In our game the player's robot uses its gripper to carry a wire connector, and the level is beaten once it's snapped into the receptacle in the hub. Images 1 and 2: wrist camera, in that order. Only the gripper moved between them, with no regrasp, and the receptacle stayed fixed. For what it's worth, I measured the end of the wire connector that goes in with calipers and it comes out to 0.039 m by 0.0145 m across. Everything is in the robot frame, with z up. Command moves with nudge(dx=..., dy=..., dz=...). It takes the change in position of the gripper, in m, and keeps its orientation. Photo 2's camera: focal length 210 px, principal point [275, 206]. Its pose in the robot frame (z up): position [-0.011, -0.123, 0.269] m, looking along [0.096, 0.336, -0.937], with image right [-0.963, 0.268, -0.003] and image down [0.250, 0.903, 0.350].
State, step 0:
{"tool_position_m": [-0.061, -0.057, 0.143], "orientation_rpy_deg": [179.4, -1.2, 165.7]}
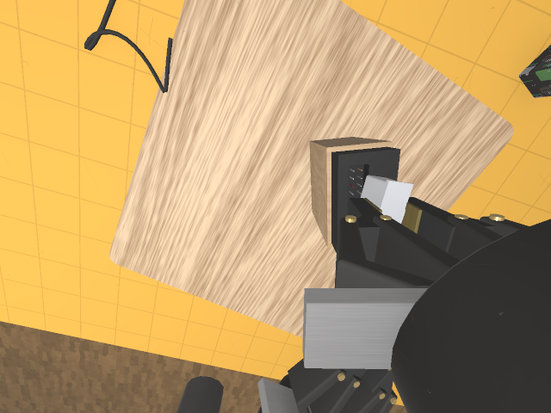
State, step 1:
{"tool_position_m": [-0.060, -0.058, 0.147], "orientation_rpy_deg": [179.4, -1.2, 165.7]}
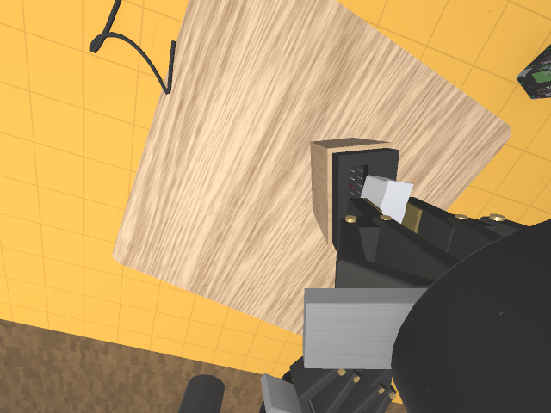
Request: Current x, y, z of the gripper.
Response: [-0.060, -0.058, 0.147]
